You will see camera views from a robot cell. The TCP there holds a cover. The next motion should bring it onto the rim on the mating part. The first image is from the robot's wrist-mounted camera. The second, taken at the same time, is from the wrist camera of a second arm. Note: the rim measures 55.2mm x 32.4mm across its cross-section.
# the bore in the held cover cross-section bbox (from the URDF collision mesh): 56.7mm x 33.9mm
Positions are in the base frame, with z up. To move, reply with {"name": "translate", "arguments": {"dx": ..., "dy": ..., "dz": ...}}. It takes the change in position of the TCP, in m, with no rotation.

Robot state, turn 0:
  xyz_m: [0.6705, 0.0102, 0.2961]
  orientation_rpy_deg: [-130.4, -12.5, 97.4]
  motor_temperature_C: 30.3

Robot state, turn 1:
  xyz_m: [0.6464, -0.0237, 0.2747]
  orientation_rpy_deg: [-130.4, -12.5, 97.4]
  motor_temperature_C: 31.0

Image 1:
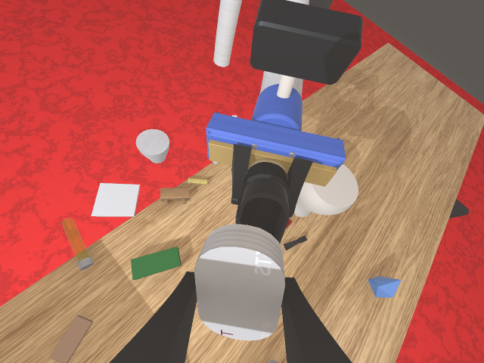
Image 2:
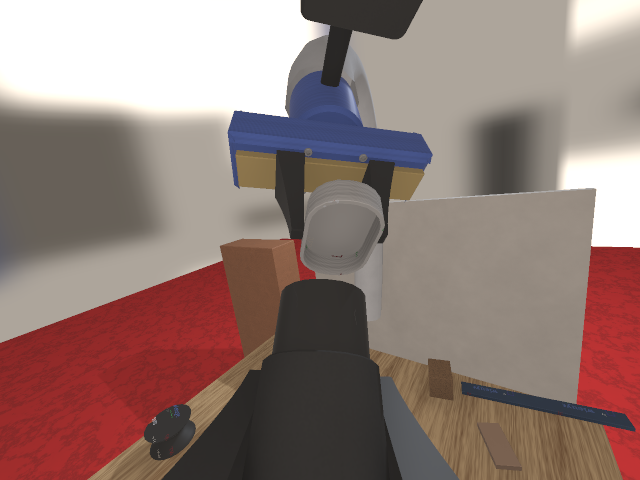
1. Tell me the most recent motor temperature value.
31.0 C

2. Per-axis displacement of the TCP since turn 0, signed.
[-0.0241, -0.0339, -0.0214]
